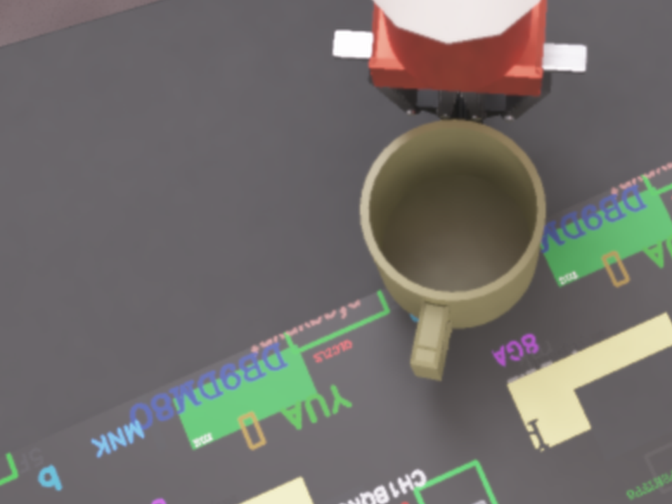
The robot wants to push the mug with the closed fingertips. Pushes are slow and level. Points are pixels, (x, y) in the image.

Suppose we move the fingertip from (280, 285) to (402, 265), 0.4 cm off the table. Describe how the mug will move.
It slides along with almost no turn.
